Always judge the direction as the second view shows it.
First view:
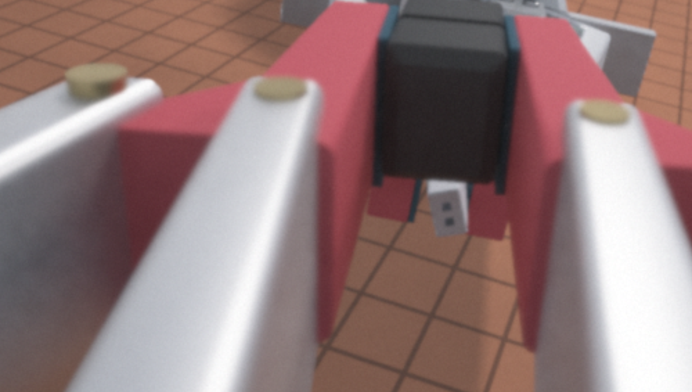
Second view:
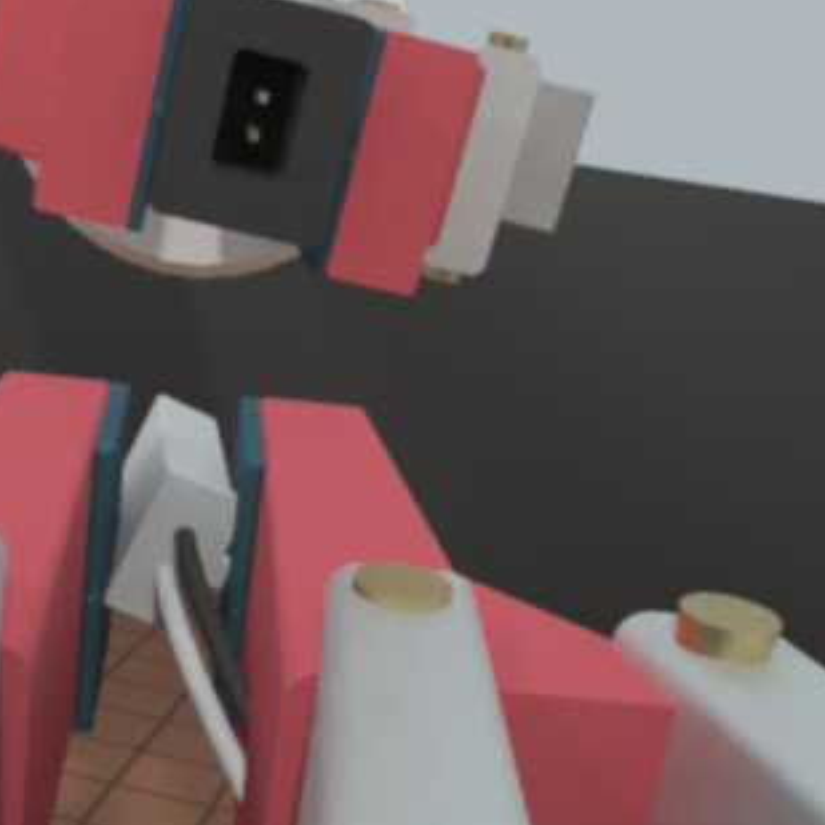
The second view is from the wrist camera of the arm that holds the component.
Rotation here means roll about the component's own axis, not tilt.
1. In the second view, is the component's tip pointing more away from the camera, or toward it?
Away
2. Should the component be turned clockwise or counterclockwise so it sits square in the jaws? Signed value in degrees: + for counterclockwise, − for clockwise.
21
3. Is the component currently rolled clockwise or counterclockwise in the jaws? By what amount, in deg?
Clockwise, 21°
